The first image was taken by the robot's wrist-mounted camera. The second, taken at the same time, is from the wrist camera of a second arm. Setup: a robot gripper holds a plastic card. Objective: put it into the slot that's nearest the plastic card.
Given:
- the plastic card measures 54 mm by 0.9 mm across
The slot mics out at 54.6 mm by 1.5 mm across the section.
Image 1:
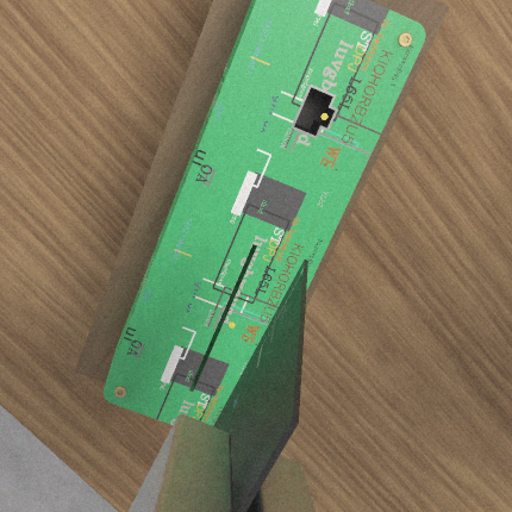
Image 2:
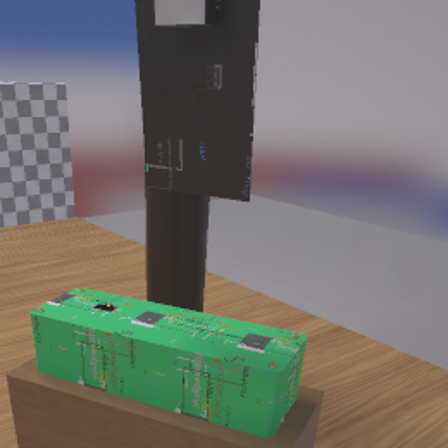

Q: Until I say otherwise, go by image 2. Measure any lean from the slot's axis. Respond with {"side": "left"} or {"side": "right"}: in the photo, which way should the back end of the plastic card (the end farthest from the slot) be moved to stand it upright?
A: {"side": "right"}
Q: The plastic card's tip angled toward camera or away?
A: away
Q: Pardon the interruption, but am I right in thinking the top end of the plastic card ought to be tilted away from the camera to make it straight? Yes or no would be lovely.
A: Yes
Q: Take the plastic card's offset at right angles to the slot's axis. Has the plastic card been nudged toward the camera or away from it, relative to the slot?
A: Away from it
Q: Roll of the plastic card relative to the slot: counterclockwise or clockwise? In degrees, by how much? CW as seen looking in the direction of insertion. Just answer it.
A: 4 degrees clockwise
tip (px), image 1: [252, 358]
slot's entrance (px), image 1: [221, 320]
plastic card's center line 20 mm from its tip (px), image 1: [245, 390]
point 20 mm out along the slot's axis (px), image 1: [222, 344]
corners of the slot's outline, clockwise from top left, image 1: [251, 246], [256, 248], [194, 390], [189, 388]
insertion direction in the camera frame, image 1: [0.00, -0.36, 0.93]
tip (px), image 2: [196, 194]
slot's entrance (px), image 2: [219, 333]
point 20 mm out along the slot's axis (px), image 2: [222, 296]
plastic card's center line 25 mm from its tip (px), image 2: [195, 135]
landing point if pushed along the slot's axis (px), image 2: [190, 326]
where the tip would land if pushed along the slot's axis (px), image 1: [242, 275]
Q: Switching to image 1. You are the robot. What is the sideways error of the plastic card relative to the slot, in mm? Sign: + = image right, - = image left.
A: +7.7 mm
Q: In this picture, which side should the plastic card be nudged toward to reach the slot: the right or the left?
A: It should be nudged toward the left.
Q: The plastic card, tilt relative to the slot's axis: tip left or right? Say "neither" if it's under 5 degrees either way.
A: right
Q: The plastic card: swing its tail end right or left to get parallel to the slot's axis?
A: right
